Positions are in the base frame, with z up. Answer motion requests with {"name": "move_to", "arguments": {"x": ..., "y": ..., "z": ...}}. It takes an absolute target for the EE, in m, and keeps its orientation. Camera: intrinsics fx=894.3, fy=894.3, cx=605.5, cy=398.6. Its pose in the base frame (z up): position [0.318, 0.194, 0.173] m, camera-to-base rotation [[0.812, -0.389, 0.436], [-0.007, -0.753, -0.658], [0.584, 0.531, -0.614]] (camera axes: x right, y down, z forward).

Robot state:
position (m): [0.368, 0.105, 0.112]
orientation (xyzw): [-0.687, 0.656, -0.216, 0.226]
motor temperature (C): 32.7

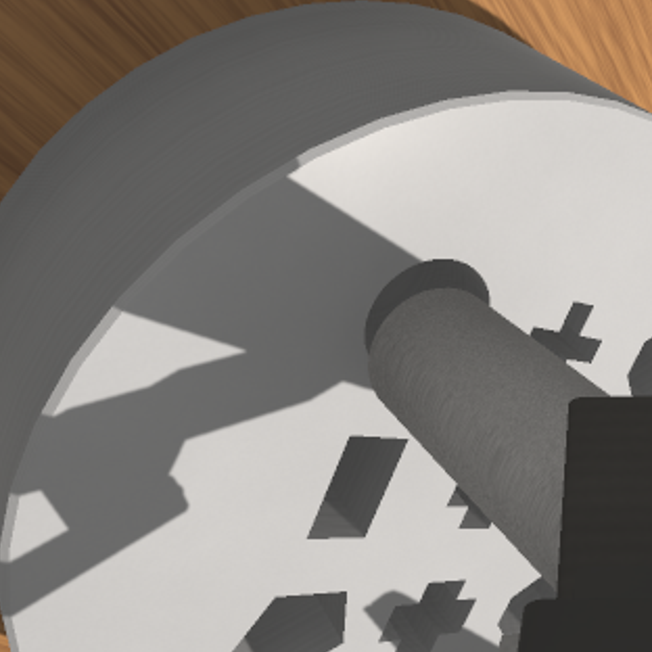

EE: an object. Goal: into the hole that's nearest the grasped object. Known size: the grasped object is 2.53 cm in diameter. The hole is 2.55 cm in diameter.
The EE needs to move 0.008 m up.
{"name": "move_to", "arguments": {"x": 0.368, "y": 0.105, "z": 0.120}}
